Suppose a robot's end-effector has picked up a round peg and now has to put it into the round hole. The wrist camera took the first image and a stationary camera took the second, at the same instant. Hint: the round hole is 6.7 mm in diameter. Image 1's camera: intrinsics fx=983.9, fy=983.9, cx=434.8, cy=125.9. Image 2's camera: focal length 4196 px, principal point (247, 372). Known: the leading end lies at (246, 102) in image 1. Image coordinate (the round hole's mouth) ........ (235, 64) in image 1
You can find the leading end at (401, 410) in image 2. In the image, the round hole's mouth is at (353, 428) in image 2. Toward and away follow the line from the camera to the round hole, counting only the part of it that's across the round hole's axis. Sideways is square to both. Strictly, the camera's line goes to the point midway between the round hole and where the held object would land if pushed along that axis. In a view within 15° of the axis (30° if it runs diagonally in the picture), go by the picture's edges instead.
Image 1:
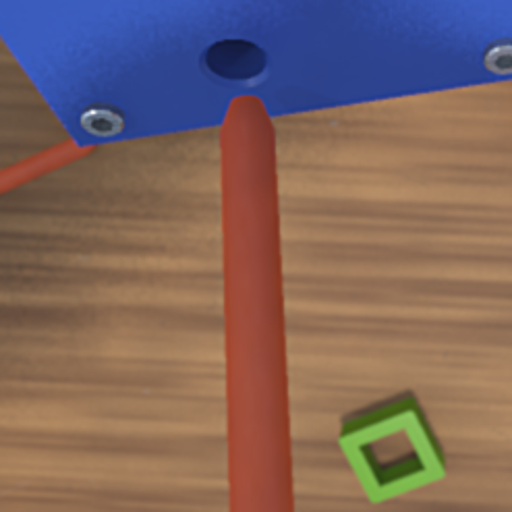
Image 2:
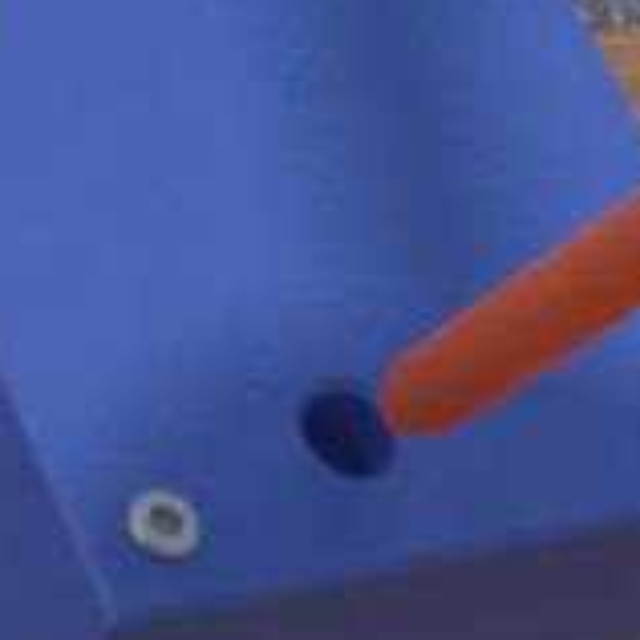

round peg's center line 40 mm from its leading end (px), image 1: (261, 493)
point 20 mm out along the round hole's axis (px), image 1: (226, 216)
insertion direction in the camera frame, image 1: [-0.08, -0.78, 0.63]
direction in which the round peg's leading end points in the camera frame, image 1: [-0.12, -0.90, 0.43]
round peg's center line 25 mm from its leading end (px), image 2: (608, 272)
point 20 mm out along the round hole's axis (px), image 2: (482, 255)
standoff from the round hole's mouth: 4.4 mm
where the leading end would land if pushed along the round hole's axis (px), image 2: (374, 446)
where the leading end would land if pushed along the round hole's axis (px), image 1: (248, 72)
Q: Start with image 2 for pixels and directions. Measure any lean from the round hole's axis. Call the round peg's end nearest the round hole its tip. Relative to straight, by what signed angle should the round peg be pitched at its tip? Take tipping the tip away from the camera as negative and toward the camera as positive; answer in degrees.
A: +8°
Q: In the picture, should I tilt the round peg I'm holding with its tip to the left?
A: No
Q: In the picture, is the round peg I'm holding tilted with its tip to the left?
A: Yes
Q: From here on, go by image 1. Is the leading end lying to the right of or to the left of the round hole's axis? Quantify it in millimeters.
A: right, 1.4 mm
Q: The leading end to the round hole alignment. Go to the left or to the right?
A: left
